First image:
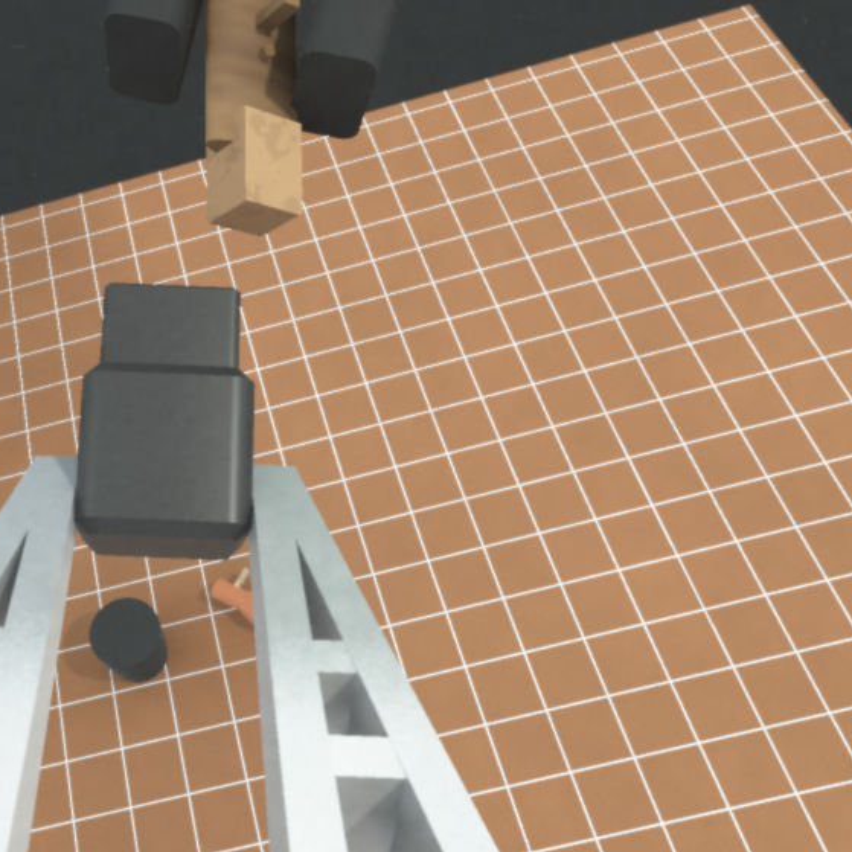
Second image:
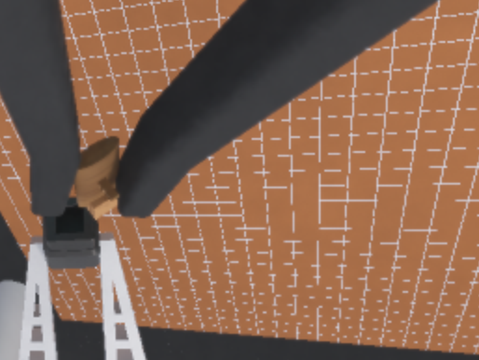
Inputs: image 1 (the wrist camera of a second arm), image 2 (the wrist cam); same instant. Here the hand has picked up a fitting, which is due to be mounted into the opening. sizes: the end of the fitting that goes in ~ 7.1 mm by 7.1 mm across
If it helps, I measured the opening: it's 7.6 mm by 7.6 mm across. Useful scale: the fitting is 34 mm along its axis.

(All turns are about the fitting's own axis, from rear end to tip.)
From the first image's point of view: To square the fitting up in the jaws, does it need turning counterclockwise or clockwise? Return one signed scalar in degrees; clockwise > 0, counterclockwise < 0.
-32

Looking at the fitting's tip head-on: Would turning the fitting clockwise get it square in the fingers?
no

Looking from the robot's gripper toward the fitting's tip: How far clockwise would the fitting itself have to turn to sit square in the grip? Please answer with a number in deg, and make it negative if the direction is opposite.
32
